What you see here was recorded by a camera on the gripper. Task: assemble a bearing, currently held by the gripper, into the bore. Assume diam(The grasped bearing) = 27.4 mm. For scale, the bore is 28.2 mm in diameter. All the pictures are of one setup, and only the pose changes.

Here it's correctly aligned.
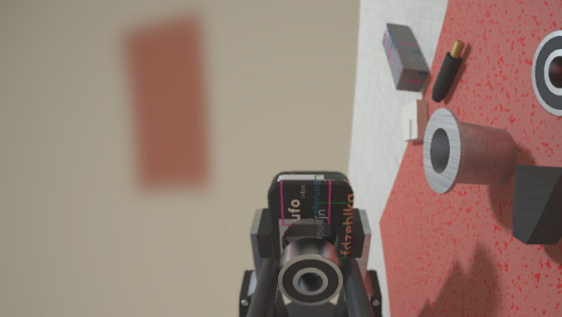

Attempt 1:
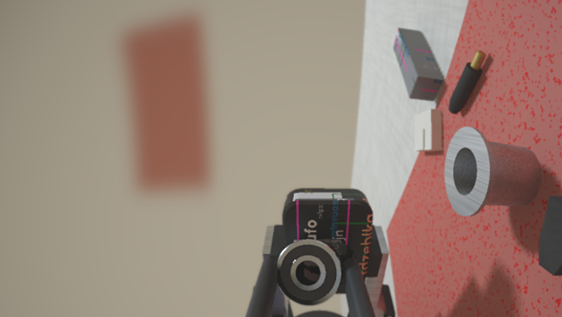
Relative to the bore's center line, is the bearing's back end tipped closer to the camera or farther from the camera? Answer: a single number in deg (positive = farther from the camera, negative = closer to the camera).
-31

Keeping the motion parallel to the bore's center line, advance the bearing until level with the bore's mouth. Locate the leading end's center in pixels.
(312, 260)

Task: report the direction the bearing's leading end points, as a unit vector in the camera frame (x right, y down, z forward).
[0.17, 0.07, 0.98]

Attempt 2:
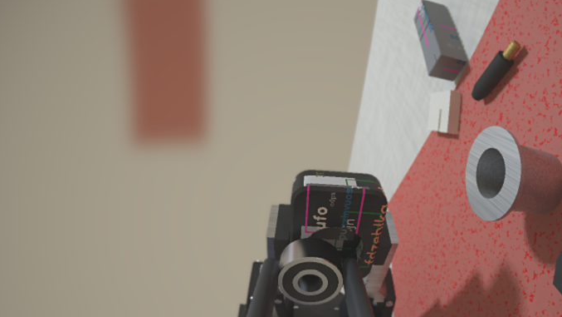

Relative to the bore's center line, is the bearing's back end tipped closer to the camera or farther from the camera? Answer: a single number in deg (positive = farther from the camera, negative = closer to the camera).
-4

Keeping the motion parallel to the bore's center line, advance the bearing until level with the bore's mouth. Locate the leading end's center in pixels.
(310, 255)

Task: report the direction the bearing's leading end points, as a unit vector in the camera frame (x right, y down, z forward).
[0.01, -0.52, 0.85]

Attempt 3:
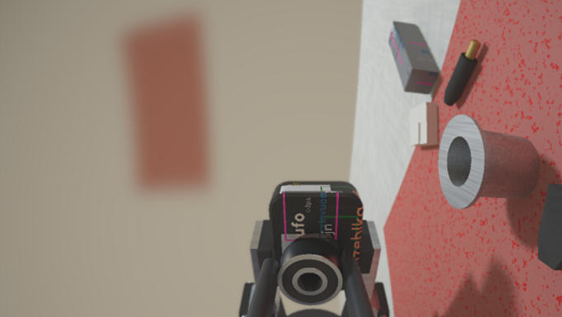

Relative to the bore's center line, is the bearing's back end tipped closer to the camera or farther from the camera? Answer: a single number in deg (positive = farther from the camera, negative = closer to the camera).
0

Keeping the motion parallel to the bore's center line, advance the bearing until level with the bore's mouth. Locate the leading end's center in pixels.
(311, 259)

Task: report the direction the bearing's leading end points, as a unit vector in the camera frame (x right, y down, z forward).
[0.05, -0.46, 0.89]

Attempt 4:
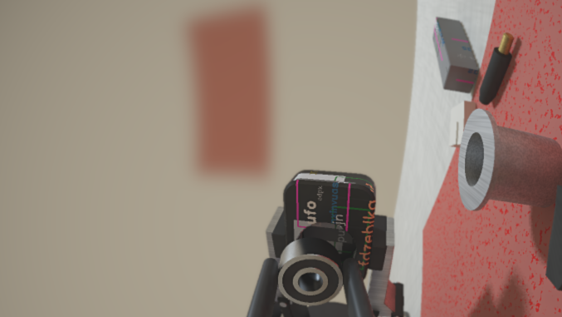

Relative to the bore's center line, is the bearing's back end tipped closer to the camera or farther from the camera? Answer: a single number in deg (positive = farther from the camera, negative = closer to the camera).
-4

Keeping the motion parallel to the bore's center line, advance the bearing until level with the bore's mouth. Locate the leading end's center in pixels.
(314, 253)

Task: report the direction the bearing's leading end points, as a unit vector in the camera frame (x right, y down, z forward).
[0.00, -0.46, 0.89]

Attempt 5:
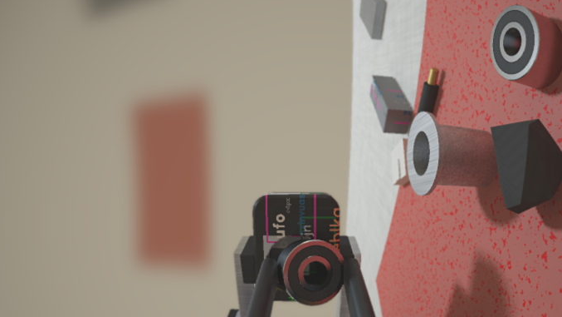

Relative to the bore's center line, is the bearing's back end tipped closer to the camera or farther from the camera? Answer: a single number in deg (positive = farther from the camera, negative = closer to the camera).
-14

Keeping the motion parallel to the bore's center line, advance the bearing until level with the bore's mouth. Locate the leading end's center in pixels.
(305, 265)

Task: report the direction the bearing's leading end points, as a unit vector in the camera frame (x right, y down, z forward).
[-0.32, 0.03, 0.95]
